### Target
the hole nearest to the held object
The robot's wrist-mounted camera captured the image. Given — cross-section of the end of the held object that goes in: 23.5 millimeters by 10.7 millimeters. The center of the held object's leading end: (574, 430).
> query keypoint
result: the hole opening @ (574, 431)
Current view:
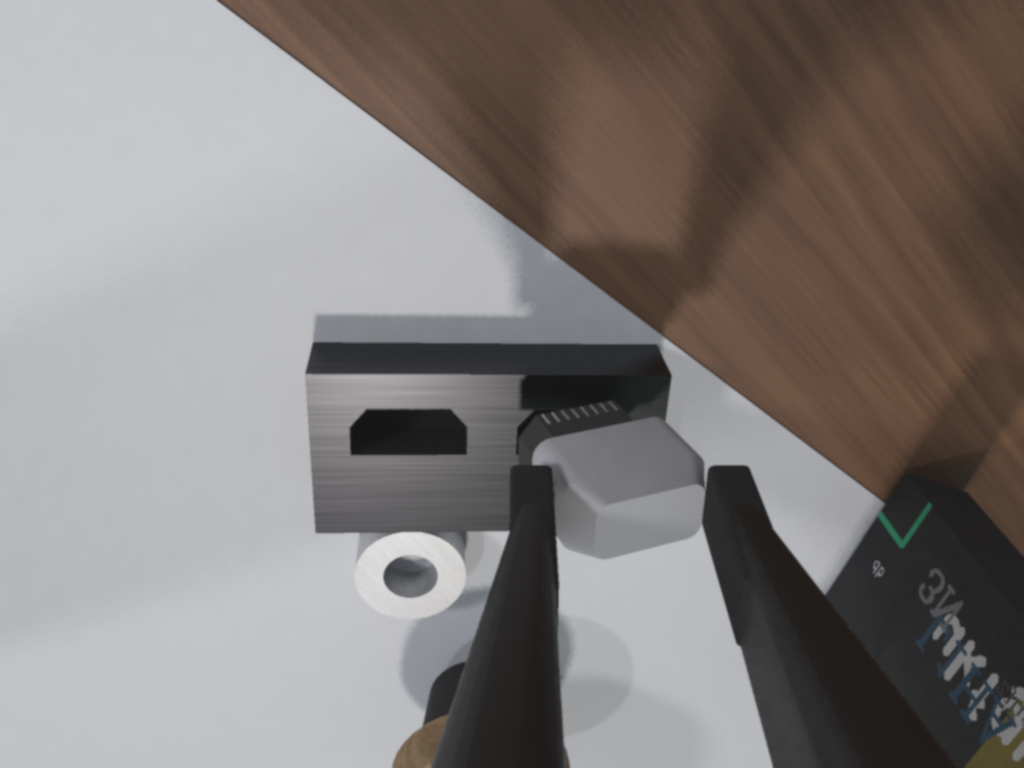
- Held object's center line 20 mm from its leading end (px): (619, 485)
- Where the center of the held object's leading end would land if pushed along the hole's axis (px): (568, 407)

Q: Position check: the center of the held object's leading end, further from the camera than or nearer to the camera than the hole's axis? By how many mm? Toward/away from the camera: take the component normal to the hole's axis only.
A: 6 mm nearer

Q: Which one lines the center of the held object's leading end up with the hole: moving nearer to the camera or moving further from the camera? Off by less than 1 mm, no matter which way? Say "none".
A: Further

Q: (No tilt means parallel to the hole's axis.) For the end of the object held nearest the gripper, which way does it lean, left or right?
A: right

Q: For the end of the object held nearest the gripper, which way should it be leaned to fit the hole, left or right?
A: left

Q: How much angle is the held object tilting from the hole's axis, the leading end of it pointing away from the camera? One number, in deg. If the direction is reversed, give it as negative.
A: -4.9

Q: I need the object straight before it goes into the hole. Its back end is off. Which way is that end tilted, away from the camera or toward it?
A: Away from the camera.

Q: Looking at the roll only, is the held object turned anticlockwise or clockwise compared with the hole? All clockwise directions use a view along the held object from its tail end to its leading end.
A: Anticlockwise
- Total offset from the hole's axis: 6 mm
